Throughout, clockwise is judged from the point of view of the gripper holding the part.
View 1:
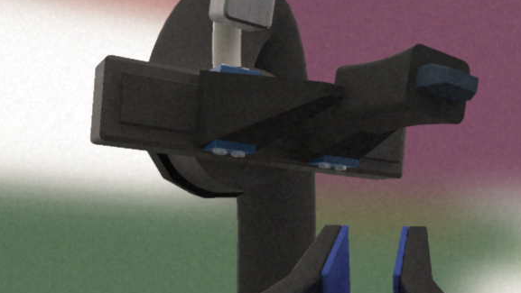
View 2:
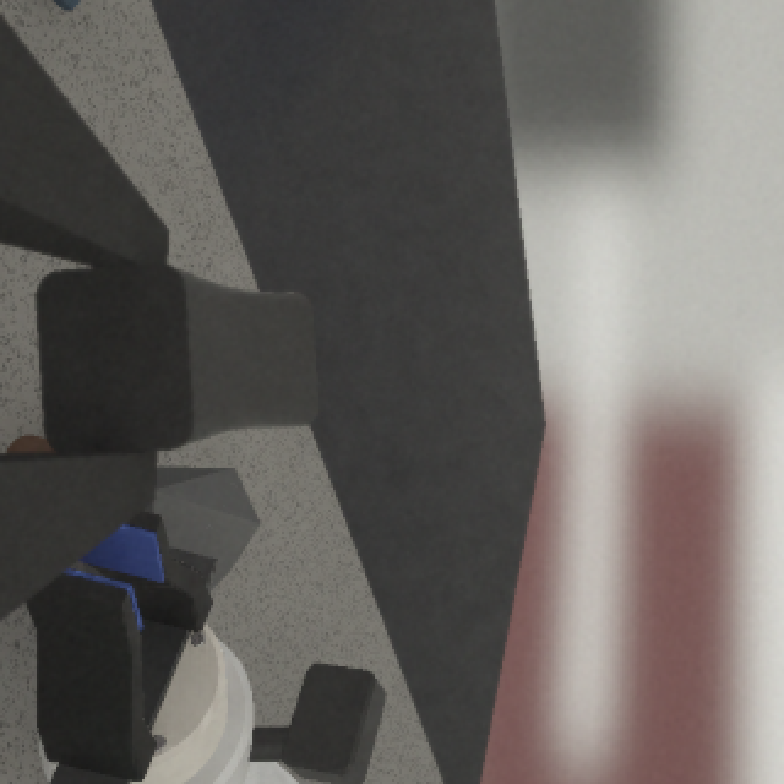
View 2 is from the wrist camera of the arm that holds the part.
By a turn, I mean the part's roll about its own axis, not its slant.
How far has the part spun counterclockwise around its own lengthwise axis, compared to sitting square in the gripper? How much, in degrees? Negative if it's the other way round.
4.5
